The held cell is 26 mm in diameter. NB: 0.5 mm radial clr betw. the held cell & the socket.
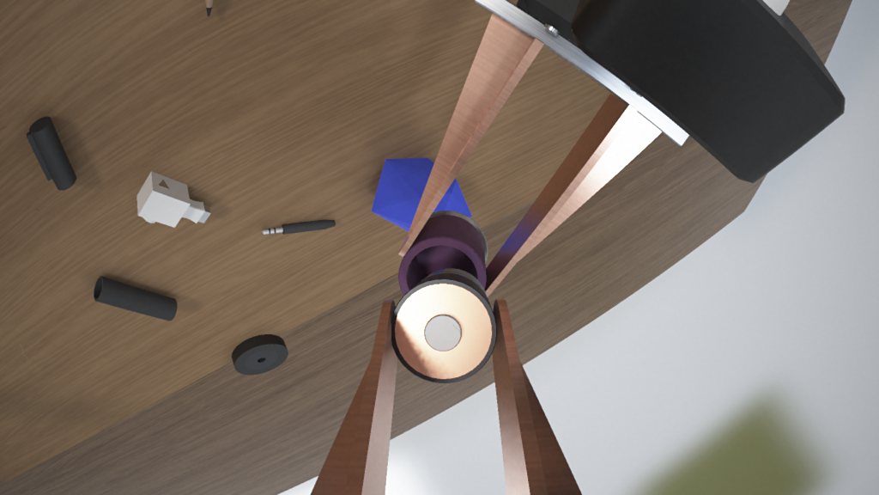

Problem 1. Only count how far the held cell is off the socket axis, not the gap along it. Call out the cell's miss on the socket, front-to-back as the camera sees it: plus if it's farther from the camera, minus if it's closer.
+2.6 mm

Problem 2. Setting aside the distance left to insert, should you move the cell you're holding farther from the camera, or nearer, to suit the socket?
Nearer

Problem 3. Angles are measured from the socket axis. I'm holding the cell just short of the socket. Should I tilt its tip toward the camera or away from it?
Toward the camera.

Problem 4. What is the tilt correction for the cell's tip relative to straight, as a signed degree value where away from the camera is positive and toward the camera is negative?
-19°

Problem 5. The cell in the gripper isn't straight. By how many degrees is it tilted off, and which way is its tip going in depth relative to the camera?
19°, tip away from the camera

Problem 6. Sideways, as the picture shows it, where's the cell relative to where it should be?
Too far right

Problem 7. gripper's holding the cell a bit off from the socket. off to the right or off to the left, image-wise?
to the right
